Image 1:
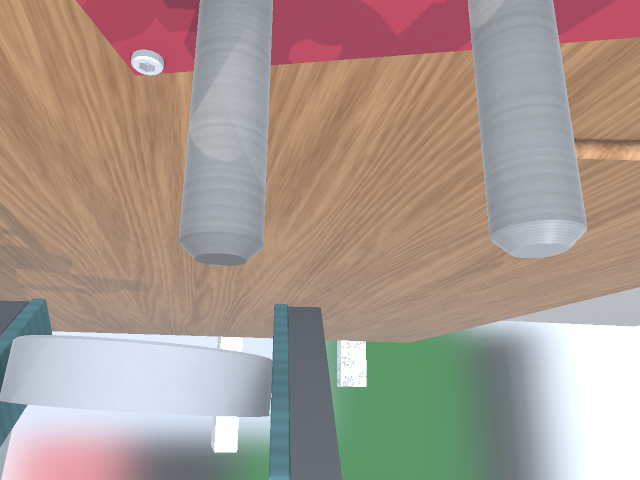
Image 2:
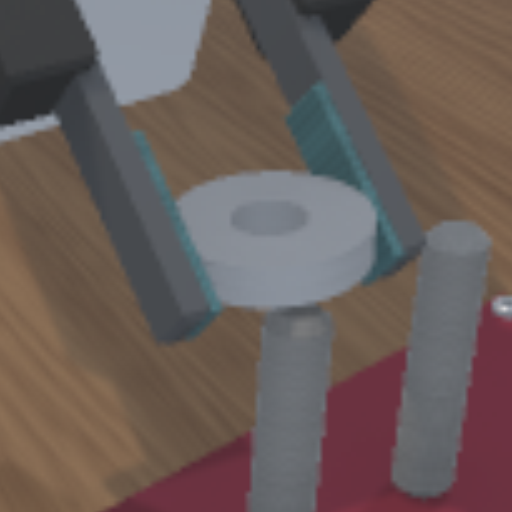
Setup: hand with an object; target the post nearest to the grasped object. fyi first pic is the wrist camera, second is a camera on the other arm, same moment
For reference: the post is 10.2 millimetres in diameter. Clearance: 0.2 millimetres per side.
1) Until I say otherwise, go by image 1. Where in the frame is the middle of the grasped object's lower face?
(152, 351)

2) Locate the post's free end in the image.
(220, 260)

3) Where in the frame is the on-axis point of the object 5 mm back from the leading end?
(145, 395)

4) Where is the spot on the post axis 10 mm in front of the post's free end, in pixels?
(215, 343)

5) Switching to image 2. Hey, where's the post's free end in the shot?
(299, 309)

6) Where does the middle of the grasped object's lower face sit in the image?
(268, 257)

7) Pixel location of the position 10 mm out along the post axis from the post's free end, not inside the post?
(305, 246)

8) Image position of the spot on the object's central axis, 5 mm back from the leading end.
(269, 225)

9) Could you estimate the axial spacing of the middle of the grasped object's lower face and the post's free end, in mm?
10.9 mm

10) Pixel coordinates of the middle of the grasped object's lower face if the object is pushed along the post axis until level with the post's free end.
(263, 326)

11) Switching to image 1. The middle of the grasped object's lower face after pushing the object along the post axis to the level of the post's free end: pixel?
(161, 261)

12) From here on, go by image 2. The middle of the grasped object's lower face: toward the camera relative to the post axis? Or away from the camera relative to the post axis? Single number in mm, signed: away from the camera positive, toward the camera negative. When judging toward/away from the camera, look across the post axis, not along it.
-5.7

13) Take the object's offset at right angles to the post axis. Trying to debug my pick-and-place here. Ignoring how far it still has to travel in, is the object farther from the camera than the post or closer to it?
Closer

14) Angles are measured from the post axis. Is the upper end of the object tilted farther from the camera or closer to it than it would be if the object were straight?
closer

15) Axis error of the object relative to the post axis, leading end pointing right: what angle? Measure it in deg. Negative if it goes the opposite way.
3

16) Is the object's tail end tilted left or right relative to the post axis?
Left

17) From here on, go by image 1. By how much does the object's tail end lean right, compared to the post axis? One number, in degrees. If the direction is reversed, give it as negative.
-3

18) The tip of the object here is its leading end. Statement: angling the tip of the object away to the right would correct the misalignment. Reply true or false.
false
